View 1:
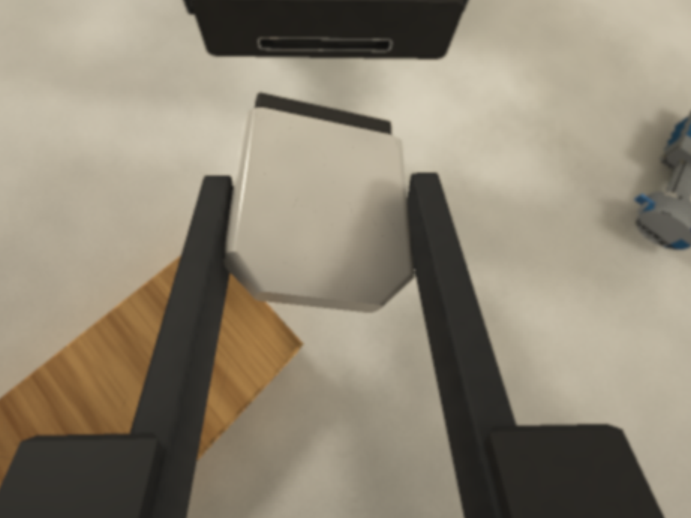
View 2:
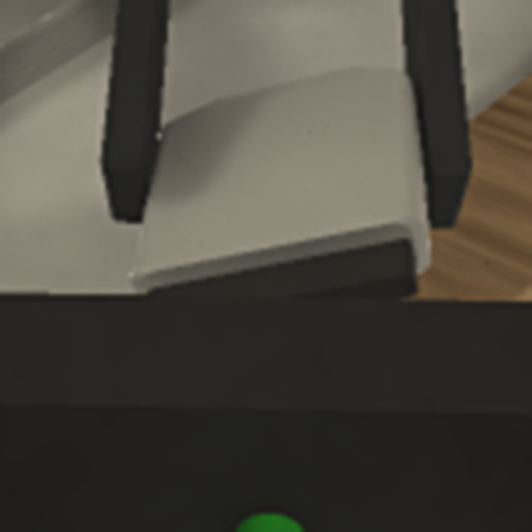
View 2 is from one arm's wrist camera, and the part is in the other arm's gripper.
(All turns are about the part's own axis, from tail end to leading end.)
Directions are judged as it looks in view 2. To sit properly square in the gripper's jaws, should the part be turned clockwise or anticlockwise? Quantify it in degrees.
Clockwise, 18°
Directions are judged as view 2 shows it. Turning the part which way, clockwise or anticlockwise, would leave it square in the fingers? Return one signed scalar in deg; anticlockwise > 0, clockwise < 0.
-18
